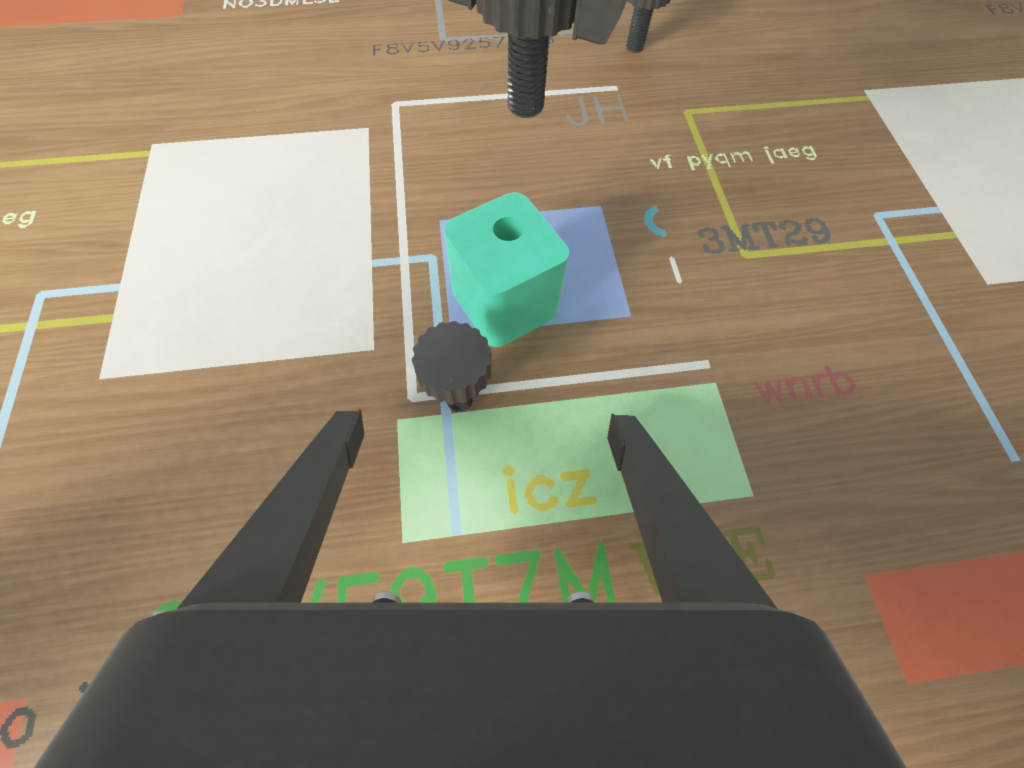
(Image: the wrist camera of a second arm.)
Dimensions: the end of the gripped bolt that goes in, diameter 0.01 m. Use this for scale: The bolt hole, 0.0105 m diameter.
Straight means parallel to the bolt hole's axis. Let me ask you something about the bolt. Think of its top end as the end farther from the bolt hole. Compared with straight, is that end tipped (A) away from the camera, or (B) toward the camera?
B
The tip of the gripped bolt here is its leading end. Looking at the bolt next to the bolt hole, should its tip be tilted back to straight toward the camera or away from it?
Its tip should be tilted back toward the camera.
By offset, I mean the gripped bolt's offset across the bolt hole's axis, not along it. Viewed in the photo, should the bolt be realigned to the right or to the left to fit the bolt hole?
Left
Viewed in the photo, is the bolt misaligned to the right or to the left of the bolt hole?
Right
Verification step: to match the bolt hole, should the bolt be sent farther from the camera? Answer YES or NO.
NO
